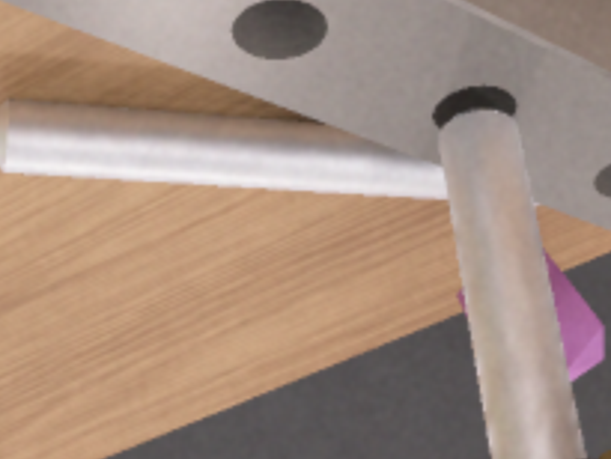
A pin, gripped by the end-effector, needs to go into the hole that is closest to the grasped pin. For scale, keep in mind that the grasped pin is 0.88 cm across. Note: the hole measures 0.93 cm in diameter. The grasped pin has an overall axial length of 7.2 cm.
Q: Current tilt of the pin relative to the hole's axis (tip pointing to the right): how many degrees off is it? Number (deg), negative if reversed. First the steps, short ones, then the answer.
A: Tip at (476, 124)
30 mm back along its center line: (522, 372)
If it were straight, that would be at (522, 372)
The difference has a component of 0.2 px to the right
At about 10.19 px/mm, that's 0.2 / 10.19 = 0.0 mm
Its rear end leans asin(0.0 / 30) = 0° that way
=> 0

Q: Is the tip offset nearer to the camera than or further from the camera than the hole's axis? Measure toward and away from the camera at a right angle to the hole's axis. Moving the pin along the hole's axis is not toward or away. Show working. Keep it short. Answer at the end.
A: Tip at (476, 124), hole at (474, 111)
Gap along the axis ≈ 0.2 mm
Pushed straight in, it lands at (476, 123)
Its miss has a component of 11.8 px further from the camera
Scale that way ≈ 5.25 px/mm
Offset = 11.8 / 5.25 = 2.2 mm
=> Further
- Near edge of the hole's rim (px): (470, 86)
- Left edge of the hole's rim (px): (432, 119)
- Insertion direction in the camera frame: [-0.14, -0.83, 0.54]
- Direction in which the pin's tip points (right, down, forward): [-0.14, -0.83, 0.54]
